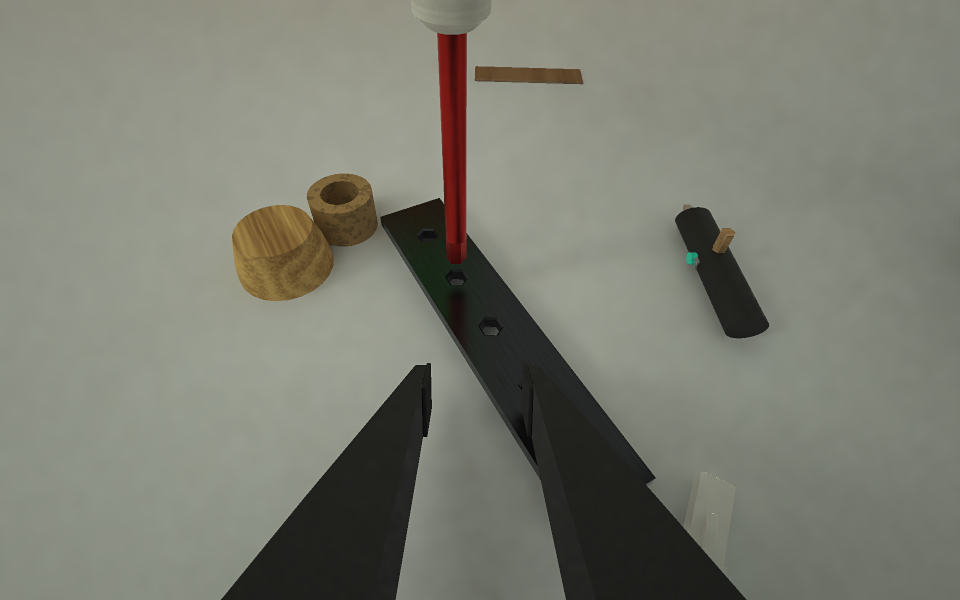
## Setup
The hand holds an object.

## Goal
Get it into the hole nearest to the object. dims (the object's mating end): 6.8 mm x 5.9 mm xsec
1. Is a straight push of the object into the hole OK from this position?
Yes. It's lined up and straight, so push it straight in.
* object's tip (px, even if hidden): (456, 258)
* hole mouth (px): (456, 277)
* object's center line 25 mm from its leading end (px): (455, 200)
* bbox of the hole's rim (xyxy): [447, 270, 466, 283]
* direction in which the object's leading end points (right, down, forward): [-0.02, 0.64, 0.77]
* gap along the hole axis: 9.5 mm
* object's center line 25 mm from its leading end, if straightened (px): (455, 200)
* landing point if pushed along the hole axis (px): (456, 277)
